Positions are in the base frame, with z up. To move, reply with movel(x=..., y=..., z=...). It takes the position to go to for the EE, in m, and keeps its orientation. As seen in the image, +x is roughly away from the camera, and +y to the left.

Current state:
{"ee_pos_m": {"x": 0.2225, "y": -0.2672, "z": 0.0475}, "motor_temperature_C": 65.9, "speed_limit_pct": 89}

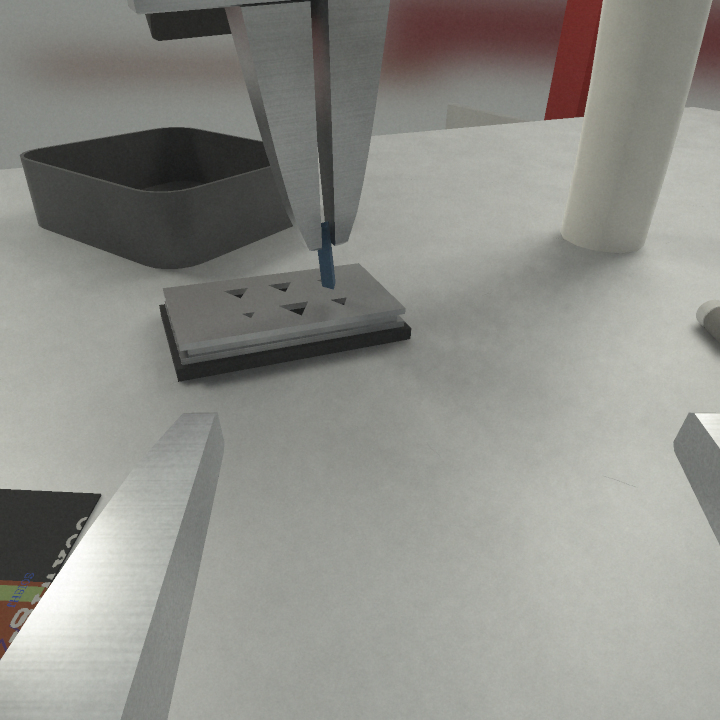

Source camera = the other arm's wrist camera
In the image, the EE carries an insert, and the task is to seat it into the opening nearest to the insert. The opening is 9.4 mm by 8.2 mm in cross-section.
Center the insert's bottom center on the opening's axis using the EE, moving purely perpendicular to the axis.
movel(x=0.2214, y=-0.2723, z=0.0475)
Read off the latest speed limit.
89%
